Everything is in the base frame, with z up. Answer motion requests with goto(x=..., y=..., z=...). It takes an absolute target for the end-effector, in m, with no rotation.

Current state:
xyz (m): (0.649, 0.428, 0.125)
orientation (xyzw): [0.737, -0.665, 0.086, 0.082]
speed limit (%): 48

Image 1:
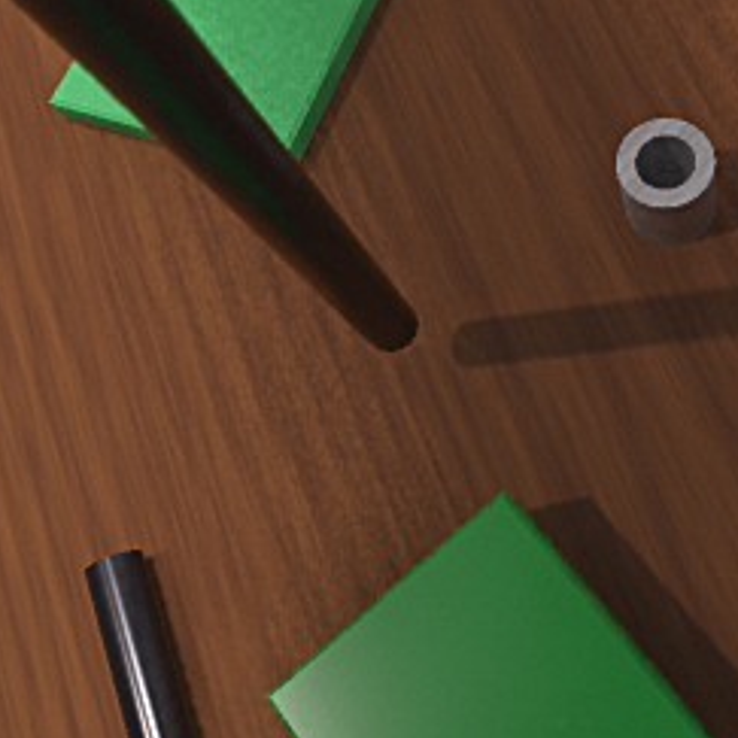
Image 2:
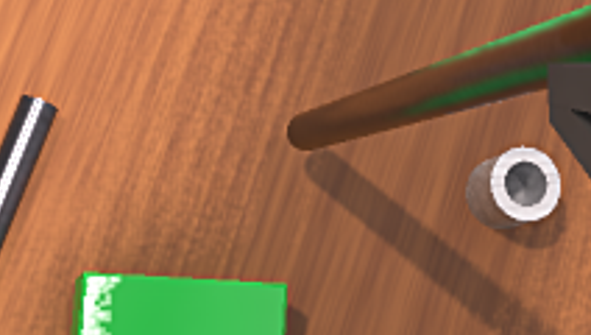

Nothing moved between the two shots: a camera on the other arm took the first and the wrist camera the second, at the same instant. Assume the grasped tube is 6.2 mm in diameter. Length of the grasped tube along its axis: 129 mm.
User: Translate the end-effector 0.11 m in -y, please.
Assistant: goto(x=0.649, y=0.318, z=0.125)
